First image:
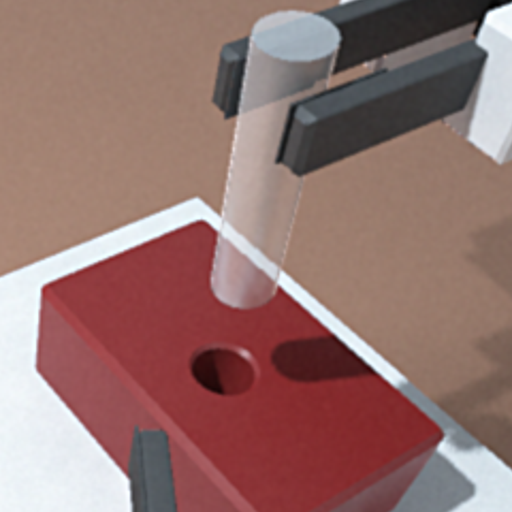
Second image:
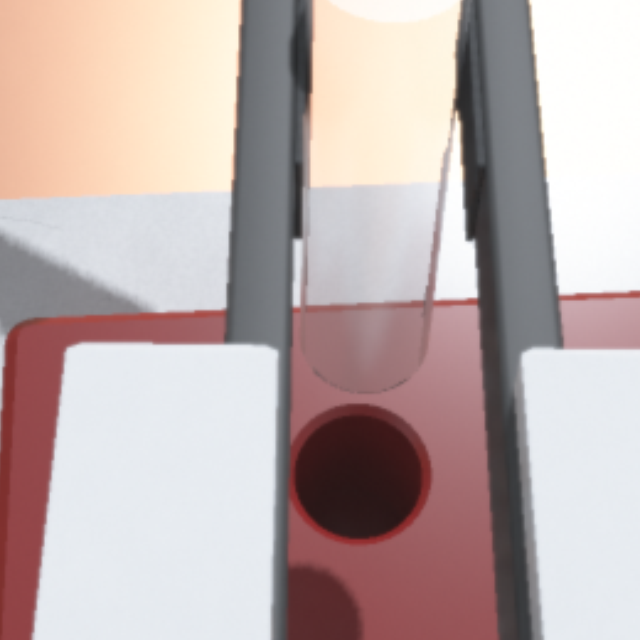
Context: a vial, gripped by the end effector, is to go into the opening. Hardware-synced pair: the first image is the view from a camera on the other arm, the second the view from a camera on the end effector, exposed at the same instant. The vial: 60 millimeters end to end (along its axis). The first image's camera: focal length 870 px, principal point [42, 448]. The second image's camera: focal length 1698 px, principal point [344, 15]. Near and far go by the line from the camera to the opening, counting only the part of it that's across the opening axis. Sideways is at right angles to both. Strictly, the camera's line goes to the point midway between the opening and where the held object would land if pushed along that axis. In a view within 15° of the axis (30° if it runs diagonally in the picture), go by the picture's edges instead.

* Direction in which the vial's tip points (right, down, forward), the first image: [0.05, 0.54, 0.84]
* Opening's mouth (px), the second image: [358, 472]
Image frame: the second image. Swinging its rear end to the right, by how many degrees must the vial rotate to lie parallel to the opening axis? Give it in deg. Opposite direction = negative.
1
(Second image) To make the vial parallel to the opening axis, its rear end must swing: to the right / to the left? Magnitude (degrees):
1 degree right
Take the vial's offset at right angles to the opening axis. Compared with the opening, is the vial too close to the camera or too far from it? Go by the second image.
Too far
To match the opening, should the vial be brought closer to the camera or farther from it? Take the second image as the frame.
Closer
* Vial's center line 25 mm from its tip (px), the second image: [373, 205]
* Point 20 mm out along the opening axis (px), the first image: [243, 311]
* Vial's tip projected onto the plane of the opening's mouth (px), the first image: [214, 374]
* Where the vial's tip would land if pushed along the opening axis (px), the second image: [354, 444]
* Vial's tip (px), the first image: [242, 287]
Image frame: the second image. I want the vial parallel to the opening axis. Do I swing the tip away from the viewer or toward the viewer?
Away
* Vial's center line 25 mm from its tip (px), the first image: [261, 199]
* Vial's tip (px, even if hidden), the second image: [363, 341]
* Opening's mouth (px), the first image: [224, 368]
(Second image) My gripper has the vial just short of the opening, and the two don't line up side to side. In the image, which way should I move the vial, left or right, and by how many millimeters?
Right, 0.8 mm
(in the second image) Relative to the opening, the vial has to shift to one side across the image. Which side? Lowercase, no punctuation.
right
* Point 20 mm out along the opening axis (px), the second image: [365, 406]
